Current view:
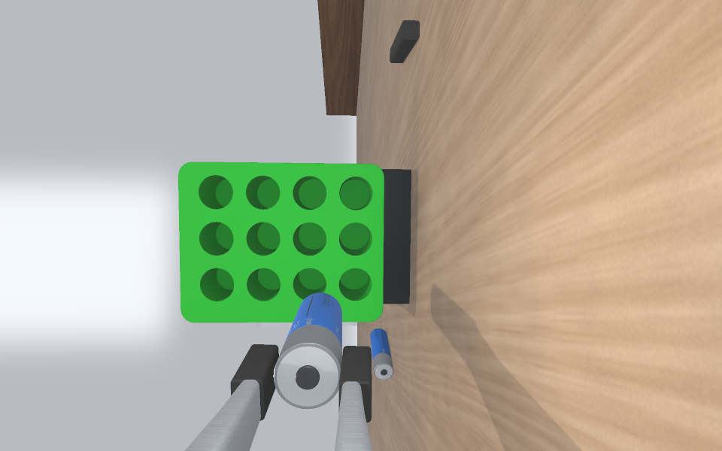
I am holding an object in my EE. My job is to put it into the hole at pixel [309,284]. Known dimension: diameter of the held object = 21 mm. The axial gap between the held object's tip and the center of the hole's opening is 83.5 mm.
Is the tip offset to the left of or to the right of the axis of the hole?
right

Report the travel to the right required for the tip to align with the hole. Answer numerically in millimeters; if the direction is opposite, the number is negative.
-11.7

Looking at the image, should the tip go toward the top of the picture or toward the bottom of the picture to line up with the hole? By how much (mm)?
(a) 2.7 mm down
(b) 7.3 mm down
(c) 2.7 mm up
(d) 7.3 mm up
a
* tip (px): [320, 314]
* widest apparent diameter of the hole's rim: 33 px
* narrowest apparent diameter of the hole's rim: 33 px
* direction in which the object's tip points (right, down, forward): [-0.04, -0.06, 1.00]
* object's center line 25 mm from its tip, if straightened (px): [316, 330]
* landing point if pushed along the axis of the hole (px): [326, 280]
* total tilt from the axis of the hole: 0 degrees
